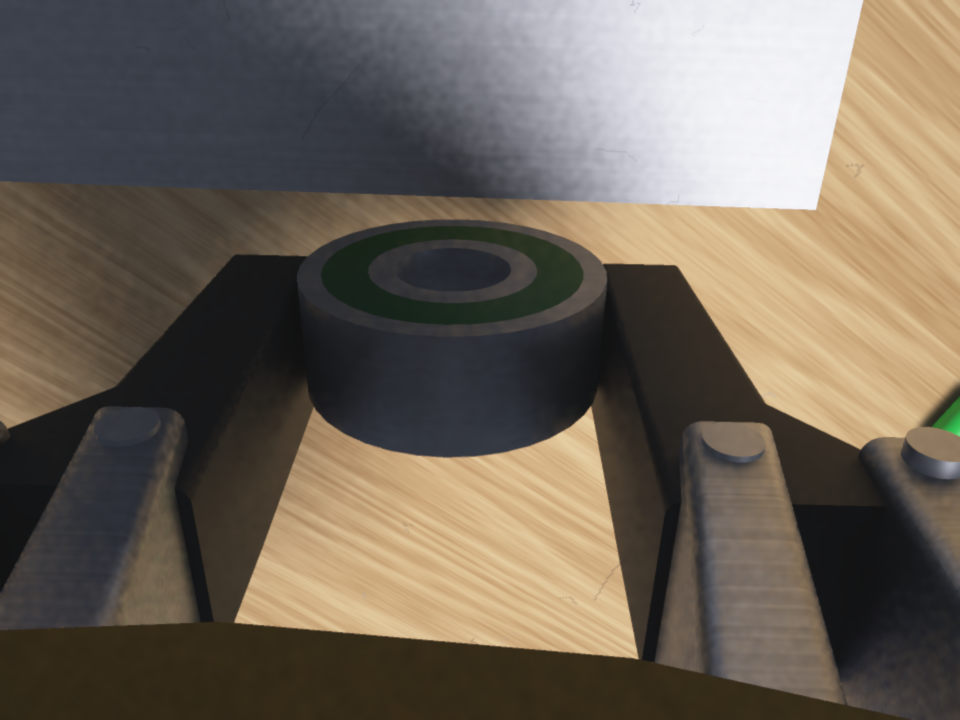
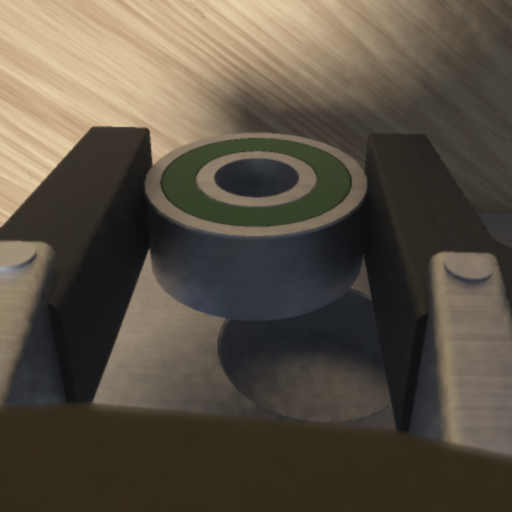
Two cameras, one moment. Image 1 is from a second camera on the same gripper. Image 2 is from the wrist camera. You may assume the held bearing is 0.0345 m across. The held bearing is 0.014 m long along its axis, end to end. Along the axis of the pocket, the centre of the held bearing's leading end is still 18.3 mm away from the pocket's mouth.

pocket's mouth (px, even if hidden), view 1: (345, 100)
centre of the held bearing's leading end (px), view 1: (452, 268)
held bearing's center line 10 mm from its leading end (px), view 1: (453, 347)
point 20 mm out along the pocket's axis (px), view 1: (353, 282)
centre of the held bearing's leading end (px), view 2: (257, 252)
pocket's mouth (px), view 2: (318, 342)
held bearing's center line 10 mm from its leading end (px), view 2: (256, 199)
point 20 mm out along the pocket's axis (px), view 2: (325, 248)
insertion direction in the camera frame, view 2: [-0.03, 0.87, 0.49]
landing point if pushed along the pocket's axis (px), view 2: (255, 337)
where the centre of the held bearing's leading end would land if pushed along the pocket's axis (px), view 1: (455, 102)
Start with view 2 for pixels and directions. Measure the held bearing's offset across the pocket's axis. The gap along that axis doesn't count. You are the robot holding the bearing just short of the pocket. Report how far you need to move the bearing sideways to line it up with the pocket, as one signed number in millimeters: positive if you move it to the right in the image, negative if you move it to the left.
+11.2 mm
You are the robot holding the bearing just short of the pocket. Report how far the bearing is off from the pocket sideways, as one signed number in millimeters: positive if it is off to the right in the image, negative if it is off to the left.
-11.2 mm
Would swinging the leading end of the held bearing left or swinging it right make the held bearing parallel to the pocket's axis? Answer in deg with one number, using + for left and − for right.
+1
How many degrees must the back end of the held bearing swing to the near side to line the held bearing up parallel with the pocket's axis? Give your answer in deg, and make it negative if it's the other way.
0
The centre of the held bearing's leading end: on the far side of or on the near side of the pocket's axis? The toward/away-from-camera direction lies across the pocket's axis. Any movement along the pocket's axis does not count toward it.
far side
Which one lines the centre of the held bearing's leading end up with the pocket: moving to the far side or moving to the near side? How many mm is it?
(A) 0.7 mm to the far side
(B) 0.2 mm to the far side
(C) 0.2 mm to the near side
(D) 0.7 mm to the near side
D
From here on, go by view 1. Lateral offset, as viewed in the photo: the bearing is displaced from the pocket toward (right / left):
Right
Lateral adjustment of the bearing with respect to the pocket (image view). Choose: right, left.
Left
